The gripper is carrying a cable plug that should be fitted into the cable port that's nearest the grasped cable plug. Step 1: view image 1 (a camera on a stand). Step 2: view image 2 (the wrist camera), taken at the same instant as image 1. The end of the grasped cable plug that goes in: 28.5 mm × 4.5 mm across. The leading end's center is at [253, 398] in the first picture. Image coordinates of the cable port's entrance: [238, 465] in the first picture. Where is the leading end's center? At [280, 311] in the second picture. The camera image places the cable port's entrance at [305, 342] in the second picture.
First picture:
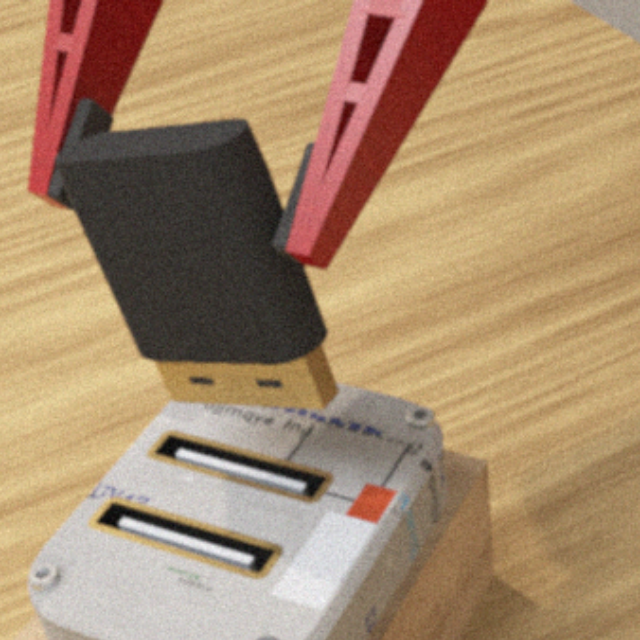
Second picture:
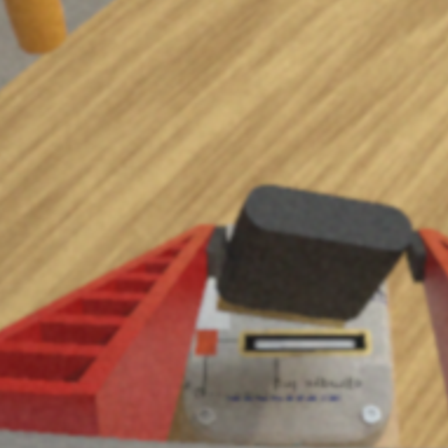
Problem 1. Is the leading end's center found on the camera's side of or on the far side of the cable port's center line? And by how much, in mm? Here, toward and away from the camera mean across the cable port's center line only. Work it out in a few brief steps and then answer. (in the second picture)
The second picture: leading end at [280, 311], cable port at [305, 342]
The first picture: leading end at [253, 398], cable port at [238, 465]
Let g be the gap along the axis, d the offset away from the second picture's camera, and s the offset to the right in the second picture
s ≈ -5.4 mm
In the second picture it looks 6.8 mm out along the axis: 0.46 g + 0.89 d + 0.03 s = 6.8
In the first picture it looks 9.1 mm out along the axis: 0.74 g - 0.52 d + 0.41 s = 9.1
Solving: g = 15.2 mm, d = -0.1 mm
=> camera's side, 0.1 mm

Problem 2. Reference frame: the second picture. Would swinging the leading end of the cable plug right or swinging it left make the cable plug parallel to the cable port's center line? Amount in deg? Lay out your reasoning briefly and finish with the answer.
Leading end at [280, 311]
30 mm back along its center line: [316, 244]
If it were straight, that would be at [276, 233]
The difference has a component of 39.7 px right
At about 5.31 px/mm, that's 39.7 / 5.31 = 7.5 mm
Its tail end leans asin(7.5 / 30) = 14° that way, so its leading end points left
=> right, 14°

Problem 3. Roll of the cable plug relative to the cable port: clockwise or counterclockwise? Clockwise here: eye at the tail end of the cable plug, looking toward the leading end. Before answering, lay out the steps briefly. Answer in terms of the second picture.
Across its leading end, its midline runs from [216, 302] to [342, 320]
Matched to the cable port, that would run from [215, 304] to [342, 318]
So it's rolled about 2° clockwise
=> clockwise

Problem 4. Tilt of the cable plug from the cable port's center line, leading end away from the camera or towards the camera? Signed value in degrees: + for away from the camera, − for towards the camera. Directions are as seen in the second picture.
4

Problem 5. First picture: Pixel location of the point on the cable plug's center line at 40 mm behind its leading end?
[148, 141]

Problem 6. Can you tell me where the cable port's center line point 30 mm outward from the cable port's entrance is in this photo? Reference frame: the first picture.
[202, 309]

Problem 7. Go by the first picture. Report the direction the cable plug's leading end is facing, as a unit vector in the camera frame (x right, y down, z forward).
[0.28, 0.80, 0.53]

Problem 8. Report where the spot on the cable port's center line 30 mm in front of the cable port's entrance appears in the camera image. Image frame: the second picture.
[305, 274]

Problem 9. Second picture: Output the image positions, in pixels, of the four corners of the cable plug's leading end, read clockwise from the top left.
[216, 293], [342, 311], [342, 330], [215, 311]

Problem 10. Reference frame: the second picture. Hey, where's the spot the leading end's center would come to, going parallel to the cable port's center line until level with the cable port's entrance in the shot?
[281, 343]

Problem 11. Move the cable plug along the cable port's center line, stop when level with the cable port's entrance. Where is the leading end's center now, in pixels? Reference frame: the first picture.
[269, 472]
